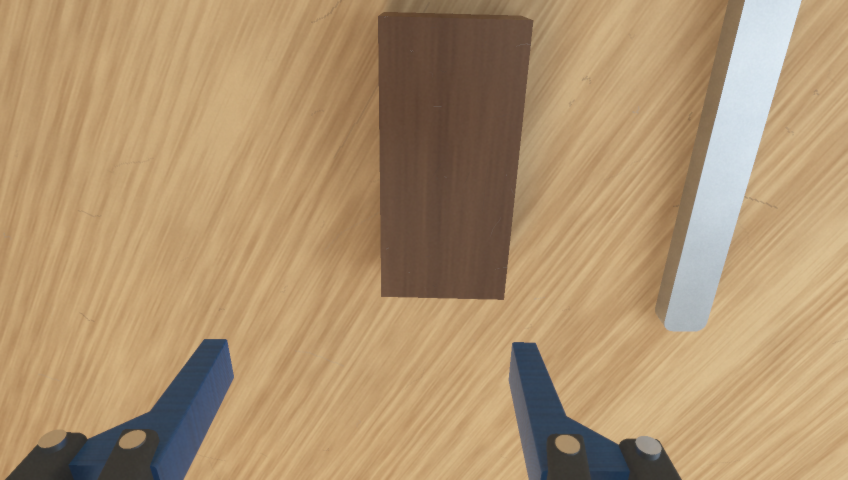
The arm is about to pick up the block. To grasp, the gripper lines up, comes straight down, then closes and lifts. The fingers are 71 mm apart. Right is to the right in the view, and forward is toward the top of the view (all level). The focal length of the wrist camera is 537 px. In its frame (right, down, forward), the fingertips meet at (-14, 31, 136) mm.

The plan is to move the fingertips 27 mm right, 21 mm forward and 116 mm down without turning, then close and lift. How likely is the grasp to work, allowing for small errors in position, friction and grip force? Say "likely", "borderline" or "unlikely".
likely

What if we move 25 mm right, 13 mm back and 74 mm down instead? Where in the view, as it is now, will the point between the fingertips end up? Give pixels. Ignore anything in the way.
(454, 266)

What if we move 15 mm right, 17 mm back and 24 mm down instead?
(427, 355)
